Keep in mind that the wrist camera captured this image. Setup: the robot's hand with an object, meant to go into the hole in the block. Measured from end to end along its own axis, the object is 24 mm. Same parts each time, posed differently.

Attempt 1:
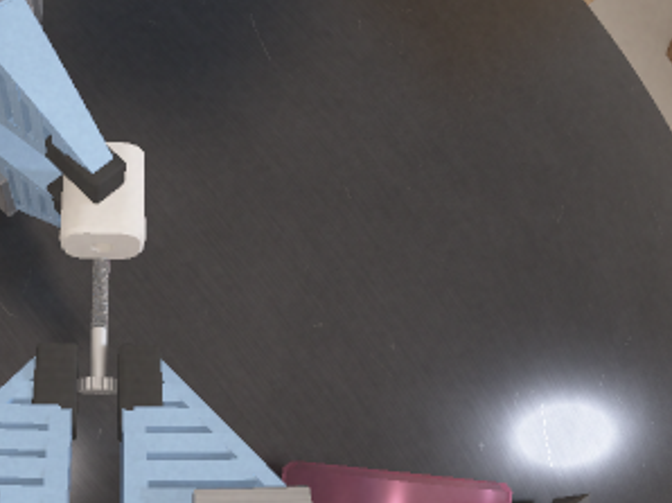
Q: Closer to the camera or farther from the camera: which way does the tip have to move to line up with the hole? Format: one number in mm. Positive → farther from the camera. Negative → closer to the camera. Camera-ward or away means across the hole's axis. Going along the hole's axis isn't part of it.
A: -3

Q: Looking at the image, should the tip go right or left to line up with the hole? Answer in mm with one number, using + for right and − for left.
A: 0

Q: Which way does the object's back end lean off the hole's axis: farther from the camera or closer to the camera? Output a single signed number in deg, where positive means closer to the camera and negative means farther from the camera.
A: -1

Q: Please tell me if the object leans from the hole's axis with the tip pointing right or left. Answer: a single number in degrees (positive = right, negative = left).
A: 0

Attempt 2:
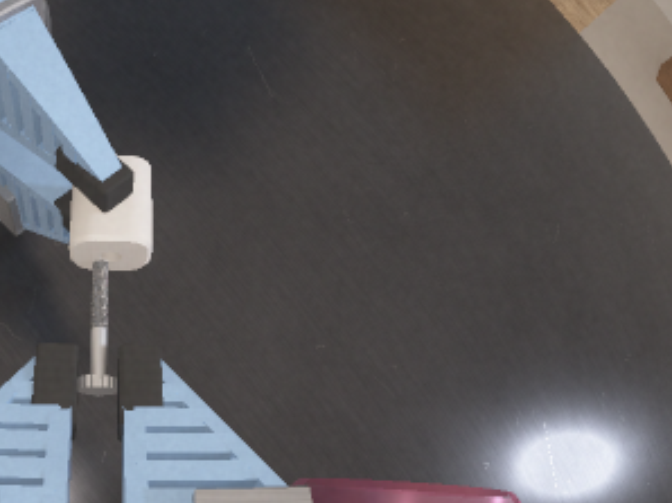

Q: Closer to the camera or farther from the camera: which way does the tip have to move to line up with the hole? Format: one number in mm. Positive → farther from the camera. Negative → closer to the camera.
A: -2

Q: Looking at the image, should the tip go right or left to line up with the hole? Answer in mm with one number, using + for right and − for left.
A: +2

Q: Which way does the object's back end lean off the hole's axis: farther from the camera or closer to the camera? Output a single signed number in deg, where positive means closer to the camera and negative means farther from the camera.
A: 0

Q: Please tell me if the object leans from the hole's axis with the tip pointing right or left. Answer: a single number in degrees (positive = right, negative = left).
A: 0

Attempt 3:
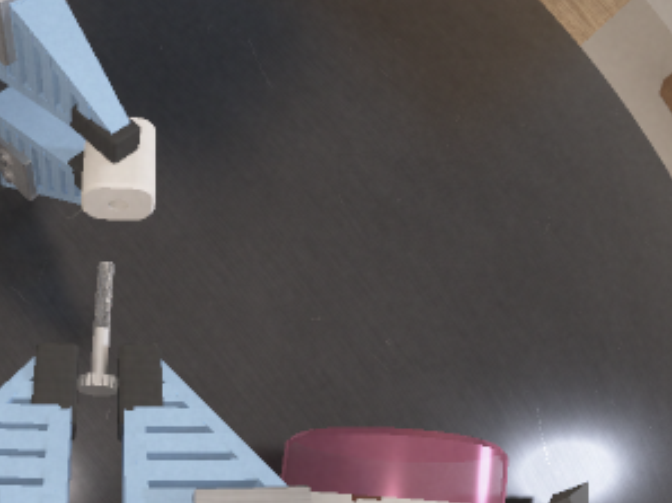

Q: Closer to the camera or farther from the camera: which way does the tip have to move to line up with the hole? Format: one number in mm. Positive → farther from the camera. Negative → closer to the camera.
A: +2

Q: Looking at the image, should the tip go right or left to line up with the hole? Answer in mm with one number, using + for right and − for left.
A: +2

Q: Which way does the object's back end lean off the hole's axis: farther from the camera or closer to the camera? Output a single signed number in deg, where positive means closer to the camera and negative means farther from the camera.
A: +1

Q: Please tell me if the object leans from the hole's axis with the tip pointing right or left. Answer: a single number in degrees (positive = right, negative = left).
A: +1

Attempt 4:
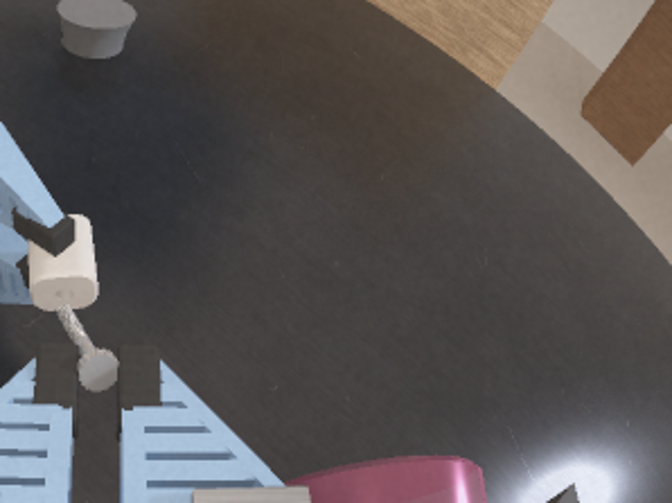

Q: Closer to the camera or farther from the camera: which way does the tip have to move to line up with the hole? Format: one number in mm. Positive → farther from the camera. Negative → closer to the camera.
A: +6

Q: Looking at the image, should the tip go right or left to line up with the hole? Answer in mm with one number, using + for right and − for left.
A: 0

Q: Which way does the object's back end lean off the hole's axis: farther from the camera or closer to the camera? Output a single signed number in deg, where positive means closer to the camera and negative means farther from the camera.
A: +28

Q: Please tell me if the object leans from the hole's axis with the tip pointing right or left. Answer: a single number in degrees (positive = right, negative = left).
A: -12
